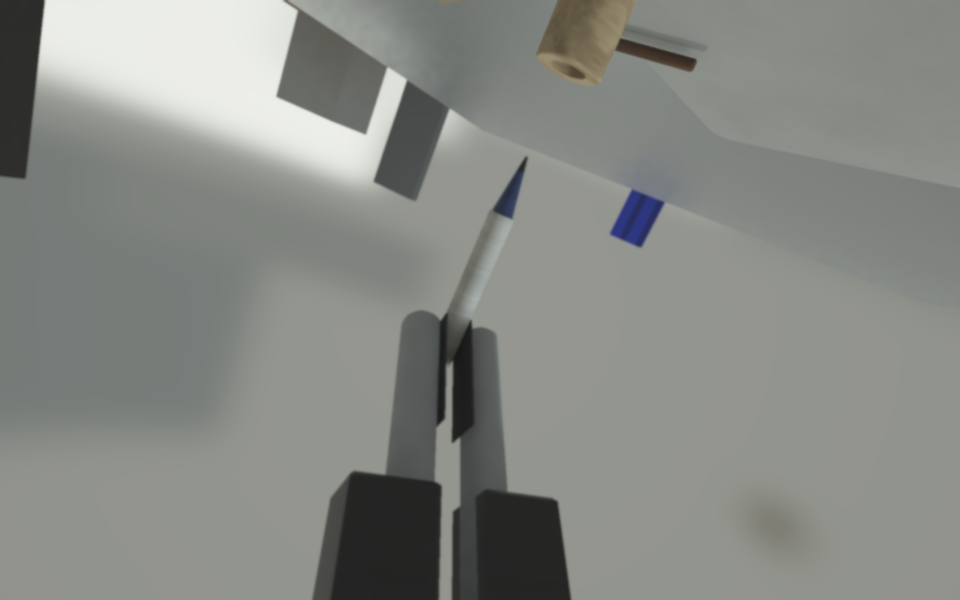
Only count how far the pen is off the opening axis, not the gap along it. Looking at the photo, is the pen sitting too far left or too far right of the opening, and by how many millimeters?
Too far left, 1.1 mm
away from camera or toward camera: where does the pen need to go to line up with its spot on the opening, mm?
toward camera, 2.2 mm
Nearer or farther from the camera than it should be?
farther
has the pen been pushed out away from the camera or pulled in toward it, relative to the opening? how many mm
pushed out away from the camera, 2.2 mm
